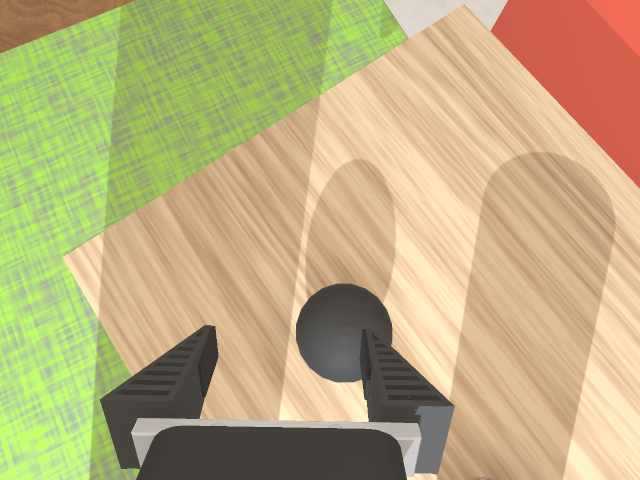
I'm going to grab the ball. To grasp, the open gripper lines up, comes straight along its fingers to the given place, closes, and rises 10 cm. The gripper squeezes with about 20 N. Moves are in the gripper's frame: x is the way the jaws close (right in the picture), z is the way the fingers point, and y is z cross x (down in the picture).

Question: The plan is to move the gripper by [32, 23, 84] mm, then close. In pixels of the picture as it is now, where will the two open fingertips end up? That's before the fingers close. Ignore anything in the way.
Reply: [301, 281] and [396, 283]

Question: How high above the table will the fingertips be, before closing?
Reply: 34 mm

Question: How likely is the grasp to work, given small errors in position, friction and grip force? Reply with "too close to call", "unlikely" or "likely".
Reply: too close to call
